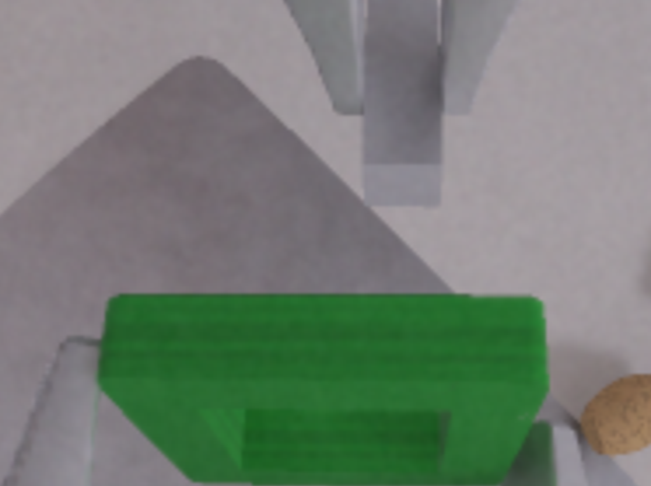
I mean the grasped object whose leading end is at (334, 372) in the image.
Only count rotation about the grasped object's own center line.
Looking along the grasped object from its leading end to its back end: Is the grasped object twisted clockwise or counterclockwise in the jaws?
clockwise

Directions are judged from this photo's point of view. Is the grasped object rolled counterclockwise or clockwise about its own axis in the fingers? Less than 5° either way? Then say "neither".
counterclockwise

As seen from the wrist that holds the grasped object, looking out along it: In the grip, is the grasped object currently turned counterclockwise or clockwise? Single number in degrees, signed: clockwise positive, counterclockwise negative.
-31

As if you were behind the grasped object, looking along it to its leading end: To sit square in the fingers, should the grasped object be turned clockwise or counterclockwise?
clockwise
